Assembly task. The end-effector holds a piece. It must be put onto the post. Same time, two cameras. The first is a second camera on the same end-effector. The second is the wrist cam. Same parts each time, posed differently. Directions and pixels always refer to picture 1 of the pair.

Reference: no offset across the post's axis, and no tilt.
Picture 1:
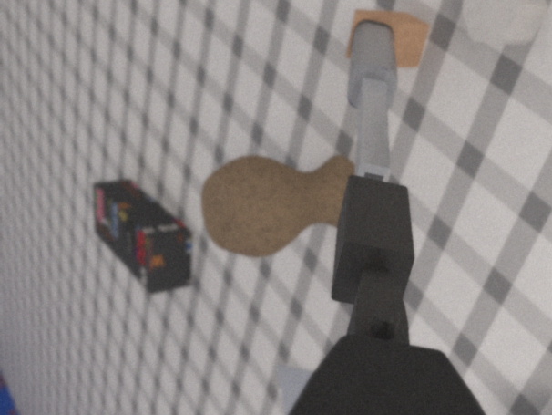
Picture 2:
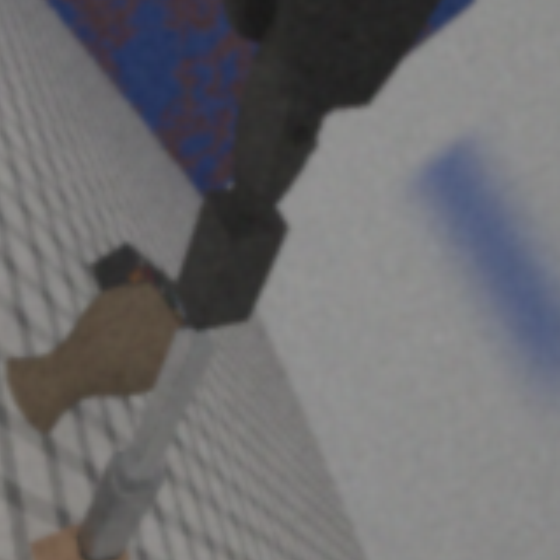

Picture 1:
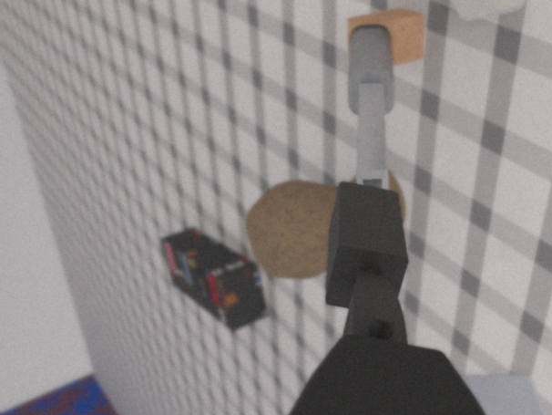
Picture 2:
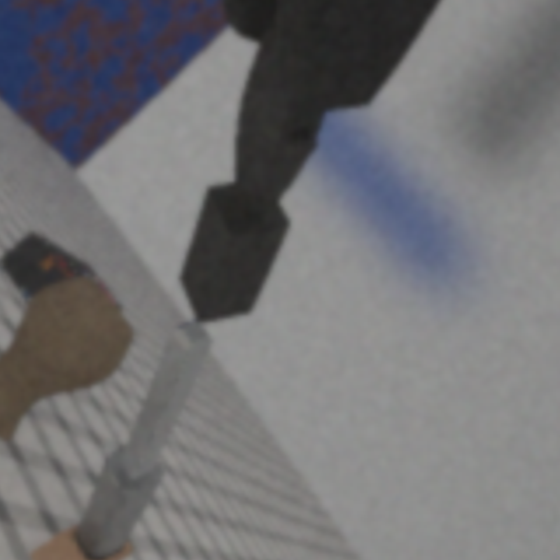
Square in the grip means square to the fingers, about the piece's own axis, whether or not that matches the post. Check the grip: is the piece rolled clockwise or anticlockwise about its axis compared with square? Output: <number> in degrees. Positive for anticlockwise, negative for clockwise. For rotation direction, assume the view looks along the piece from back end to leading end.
0
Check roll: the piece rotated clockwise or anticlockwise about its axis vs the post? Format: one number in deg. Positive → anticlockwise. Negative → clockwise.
-14
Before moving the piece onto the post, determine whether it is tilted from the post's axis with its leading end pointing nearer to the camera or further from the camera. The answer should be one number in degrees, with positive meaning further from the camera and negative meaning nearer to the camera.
1
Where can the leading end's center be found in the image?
[363, 212]

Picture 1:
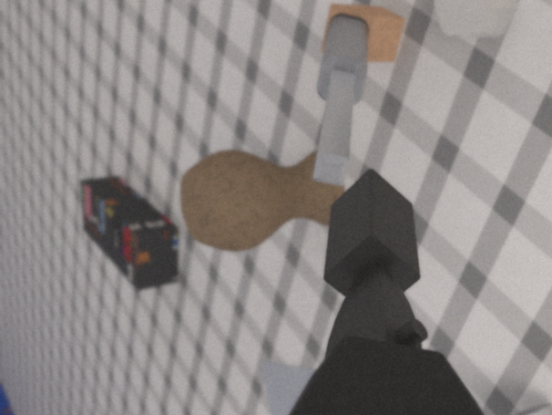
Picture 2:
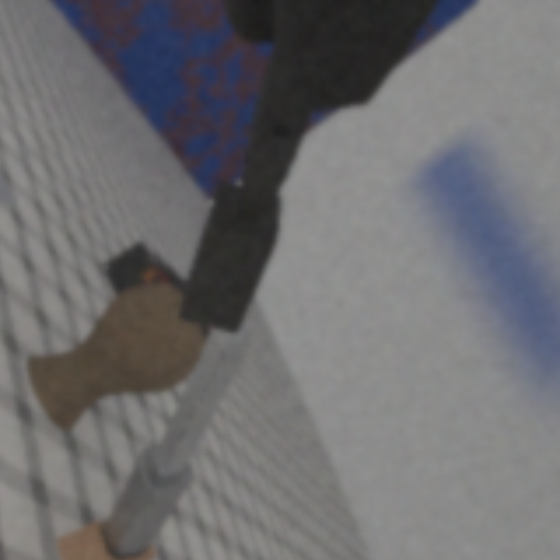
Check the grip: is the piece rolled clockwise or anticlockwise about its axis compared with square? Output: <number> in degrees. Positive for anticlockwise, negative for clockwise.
-31
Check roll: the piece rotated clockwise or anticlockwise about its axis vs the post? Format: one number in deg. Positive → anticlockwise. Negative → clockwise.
-31
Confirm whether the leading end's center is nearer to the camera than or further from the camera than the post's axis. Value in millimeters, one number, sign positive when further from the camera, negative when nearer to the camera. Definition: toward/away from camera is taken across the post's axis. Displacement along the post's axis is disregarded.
0.8
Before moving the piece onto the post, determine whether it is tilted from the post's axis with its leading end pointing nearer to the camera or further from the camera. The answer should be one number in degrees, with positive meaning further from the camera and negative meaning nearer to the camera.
0
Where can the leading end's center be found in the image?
[371, 205]
